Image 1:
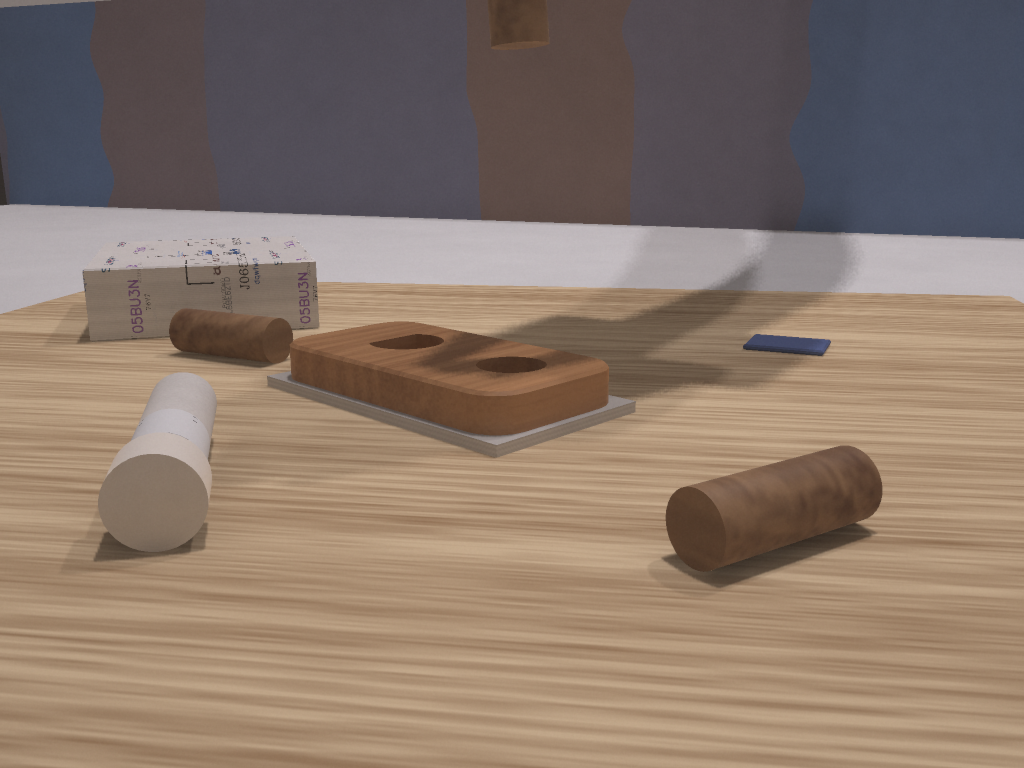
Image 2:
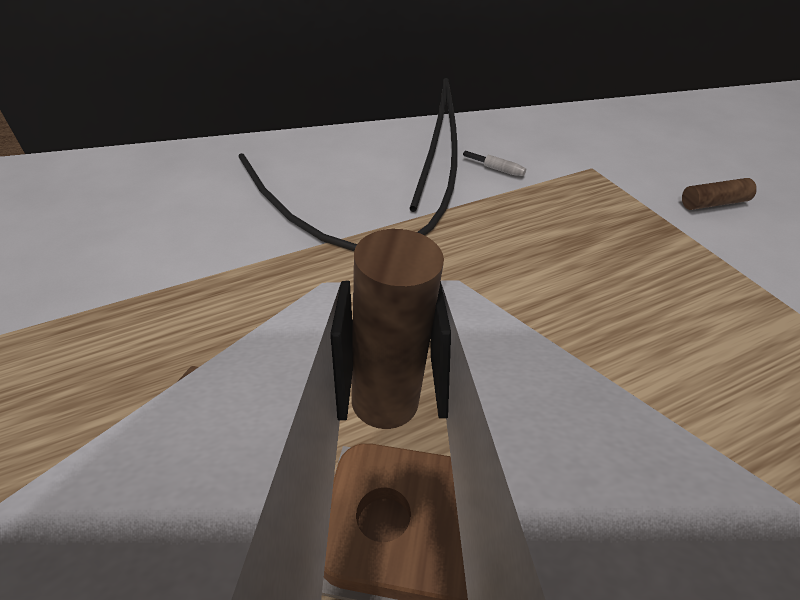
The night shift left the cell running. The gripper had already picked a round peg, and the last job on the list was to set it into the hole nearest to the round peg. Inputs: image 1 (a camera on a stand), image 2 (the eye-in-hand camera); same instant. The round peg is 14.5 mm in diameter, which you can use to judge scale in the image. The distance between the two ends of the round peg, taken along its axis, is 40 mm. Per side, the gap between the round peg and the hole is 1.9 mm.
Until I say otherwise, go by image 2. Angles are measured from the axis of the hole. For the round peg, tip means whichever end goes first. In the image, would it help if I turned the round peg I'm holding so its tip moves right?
Yes

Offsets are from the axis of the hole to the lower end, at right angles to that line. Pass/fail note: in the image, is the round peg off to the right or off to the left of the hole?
Off to the right

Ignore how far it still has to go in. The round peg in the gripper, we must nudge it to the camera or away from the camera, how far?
Away from the camera, 9 mm.
